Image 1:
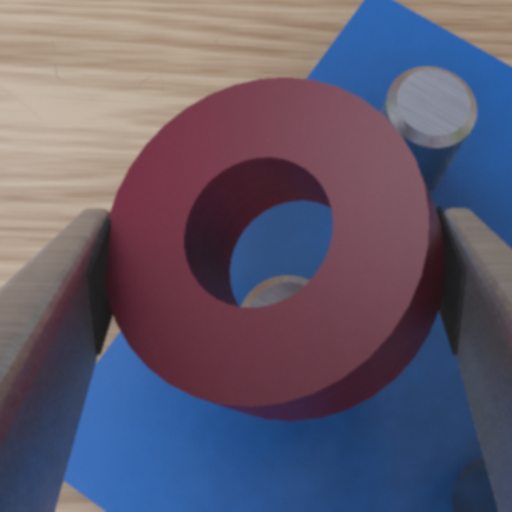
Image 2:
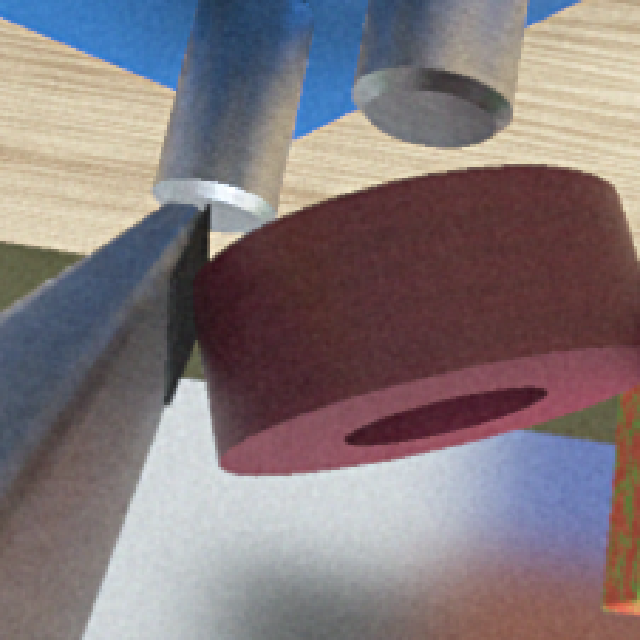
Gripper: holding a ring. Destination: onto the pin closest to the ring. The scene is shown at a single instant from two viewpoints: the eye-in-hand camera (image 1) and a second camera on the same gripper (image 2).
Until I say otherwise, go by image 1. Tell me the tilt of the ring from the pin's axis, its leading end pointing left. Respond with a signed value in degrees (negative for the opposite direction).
-21
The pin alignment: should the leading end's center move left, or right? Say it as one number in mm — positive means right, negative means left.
0
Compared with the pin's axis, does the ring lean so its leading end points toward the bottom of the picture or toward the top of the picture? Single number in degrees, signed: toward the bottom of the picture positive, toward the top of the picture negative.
0
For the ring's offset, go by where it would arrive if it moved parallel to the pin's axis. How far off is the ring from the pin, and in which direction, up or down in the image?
7 mm up
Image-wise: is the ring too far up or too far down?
Too far up
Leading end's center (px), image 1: [294, 265]
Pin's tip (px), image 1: [289, 323]
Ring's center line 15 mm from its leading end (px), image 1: [268, 241]
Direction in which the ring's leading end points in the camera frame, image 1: [0.31, 0.36, 0.88]
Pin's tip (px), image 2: [430, 120]
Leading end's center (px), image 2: [409, 254]
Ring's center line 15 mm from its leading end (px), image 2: [435, 368]
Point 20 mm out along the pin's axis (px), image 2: [406, 270]
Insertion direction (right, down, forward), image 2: [0.13, -0.92, 0.36]
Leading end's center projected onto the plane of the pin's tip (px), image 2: [426, 143]
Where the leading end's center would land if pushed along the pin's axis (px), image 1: [288, 287]
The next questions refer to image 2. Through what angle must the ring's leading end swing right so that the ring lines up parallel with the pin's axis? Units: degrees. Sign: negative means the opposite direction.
+21
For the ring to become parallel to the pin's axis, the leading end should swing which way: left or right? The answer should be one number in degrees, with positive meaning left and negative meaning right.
-21
